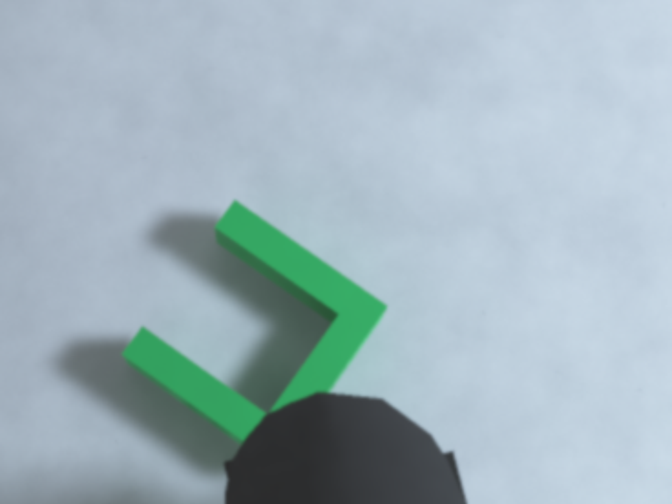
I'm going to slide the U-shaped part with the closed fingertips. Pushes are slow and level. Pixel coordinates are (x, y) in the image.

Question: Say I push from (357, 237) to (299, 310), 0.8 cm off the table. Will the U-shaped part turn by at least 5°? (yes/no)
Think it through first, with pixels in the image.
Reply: In the image, it goes mostly down.
The center of mass is at (270, 346).
The push's line passes through the center of mass.
Pushing down, through the center of mass, slides it with almost no turn.
Answer: no
